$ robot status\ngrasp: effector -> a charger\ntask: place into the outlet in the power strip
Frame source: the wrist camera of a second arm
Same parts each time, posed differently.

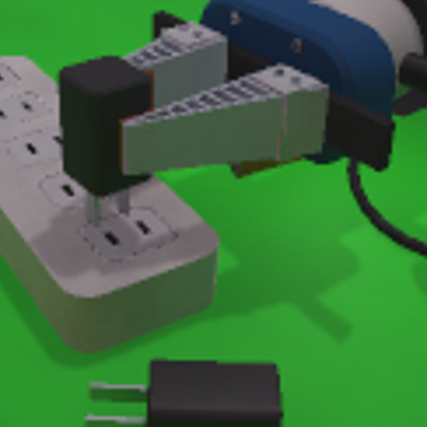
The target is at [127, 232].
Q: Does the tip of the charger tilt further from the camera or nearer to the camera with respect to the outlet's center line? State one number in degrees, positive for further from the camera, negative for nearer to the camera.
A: -3
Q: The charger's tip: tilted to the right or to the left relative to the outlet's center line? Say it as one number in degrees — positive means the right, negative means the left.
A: 1
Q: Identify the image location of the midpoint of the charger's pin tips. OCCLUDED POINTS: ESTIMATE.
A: [108, 218]
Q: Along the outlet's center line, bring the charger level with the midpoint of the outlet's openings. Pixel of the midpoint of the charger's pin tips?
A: [108, 225]
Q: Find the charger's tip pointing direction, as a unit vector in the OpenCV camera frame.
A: [-0.01, 0.85, 0.52]

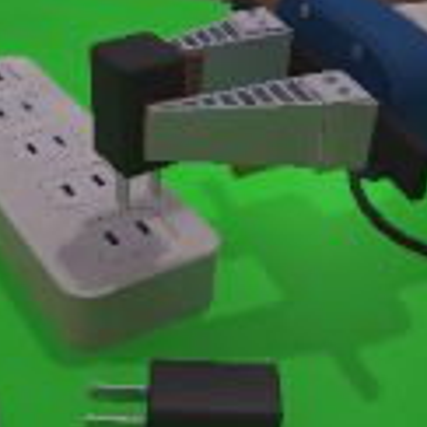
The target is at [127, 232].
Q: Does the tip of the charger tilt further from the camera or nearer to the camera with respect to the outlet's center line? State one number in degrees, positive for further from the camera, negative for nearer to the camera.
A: -2
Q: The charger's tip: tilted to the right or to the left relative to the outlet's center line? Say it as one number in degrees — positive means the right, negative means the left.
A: 1
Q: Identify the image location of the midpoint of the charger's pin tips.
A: [138, 199]
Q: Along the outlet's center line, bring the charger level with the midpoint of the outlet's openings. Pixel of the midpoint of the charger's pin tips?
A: [138, 229]
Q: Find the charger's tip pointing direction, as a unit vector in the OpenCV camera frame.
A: [0.00, 0.84, 0.54]

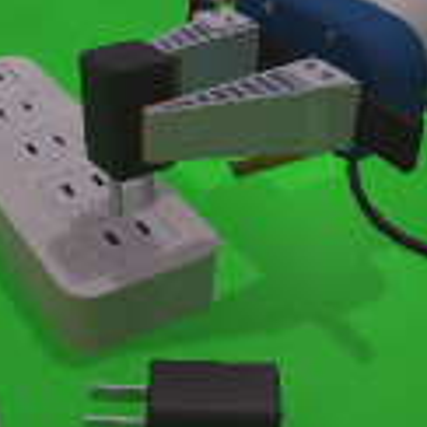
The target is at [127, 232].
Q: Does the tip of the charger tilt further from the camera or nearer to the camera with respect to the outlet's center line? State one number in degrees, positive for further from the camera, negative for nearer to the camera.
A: -6
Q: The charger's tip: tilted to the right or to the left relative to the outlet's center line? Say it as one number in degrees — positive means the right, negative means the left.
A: 3
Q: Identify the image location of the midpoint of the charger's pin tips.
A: [133, 208]
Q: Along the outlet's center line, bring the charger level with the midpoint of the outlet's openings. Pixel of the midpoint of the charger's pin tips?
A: [133, 231]
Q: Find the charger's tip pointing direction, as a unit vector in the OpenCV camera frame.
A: [0.03, 0.88, 0.47]

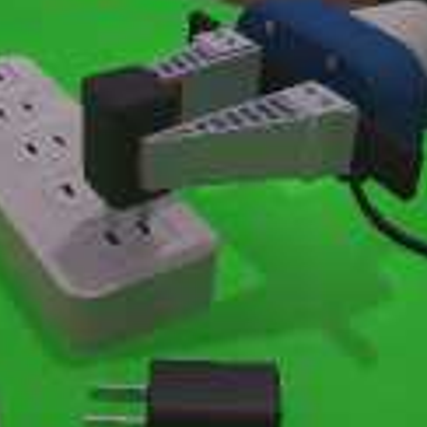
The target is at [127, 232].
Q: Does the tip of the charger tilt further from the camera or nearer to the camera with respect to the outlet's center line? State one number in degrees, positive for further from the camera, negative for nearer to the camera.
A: 0
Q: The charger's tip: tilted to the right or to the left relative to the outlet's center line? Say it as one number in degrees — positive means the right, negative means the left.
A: 0
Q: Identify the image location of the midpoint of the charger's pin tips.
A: [127, 227]
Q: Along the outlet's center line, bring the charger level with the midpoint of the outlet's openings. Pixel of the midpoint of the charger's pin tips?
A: [127, 232]
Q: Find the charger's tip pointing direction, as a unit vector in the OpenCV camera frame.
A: [-0.02, 0.82, 0.56]

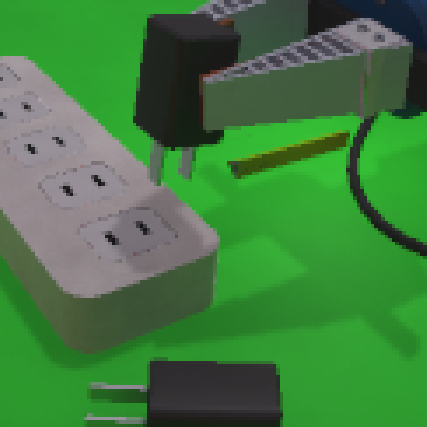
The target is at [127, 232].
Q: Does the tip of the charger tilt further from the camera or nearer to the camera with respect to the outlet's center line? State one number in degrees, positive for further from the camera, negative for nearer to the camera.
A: -7
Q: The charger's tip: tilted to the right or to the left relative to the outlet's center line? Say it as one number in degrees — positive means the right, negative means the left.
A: -6
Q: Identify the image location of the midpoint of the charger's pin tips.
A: [169, 179]
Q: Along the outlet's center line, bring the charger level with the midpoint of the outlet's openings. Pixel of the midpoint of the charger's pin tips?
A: [168, 220]
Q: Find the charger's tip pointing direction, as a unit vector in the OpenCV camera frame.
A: [-0.13, 0.88, 0.46]
